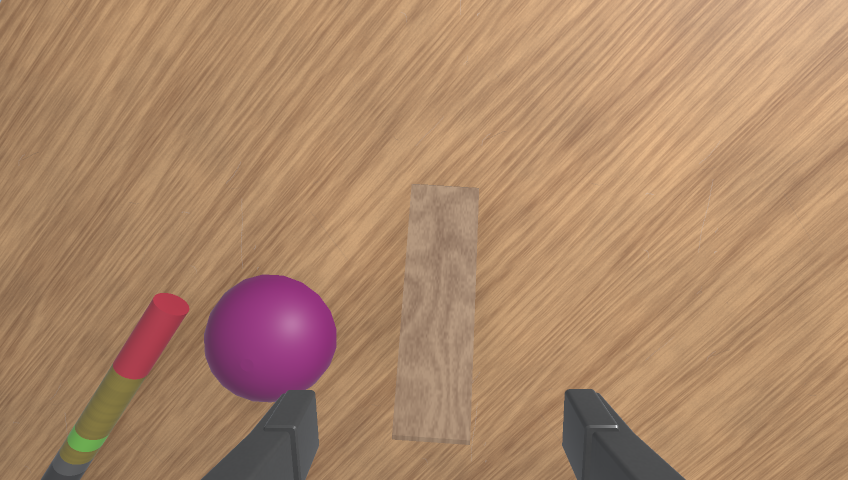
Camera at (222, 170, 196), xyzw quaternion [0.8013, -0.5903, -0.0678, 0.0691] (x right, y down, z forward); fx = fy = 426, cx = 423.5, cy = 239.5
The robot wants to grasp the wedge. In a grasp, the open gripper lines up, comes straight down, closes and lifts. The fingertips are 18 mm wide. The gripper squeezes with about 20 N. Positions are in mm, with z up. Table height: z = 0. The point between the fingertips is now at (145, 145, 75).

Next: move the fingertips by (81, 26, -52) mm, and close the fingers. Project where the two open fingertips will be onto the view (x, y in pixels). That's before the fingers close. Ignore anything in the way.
(340, 147) and (535, 143)

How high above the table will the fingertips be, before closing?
24 mm

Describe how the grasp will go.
The fingers miss it, and close on air.
